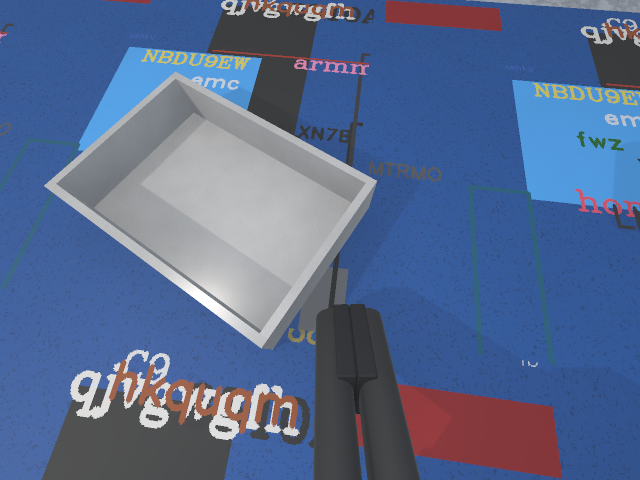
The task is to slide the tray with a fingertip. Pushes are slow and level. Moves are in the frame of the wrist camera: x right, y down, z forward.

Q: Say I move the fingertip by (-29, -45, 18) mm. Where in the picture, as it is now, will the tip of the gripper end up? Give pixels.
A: (287, 224)

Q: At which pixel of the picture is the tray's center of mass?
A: (222, 202)

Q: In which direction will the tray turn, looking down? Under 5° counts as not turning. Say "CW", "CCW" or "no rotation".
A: CCW

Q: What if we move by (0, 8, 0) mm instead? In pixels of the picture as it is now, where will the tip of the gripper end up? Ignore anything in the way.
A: (348, 340)

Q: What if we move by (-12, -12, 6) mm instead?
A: (320, 292)
